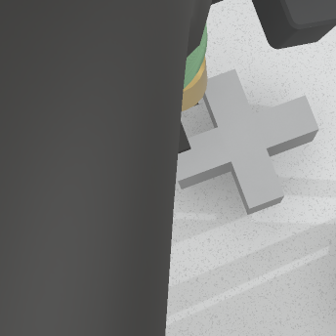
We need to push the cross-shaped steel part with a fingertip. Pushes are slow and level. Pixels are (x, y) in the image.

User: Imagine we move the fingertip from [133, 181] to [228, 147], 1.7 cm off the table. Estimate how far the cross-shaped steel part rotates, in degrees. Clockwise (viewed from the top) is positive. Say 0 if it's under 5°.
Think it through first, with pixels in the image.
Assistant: In the image, it goes mostly right.
The center of mass is at [241, 143].
The push's line passes through the center of mass.
Pushing right, through the center of mass, slides it with almost no turn.
Answer: 0
